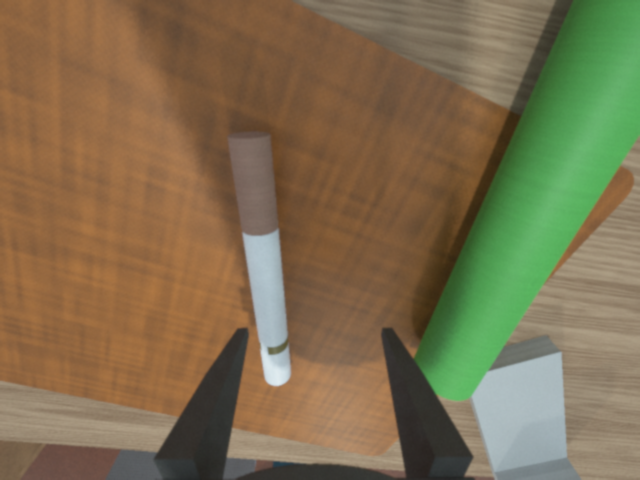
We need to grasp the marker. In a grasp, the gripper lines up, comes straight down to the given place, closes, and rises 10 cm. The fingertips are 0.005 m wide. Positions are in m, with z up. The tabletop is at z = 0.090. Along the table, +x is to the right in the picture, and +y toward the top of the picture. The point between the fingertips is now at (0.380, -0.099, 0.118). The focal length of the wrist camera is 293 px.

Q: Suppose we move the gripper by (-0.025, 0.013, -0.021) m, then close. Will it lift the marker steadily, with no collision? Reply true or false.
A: true
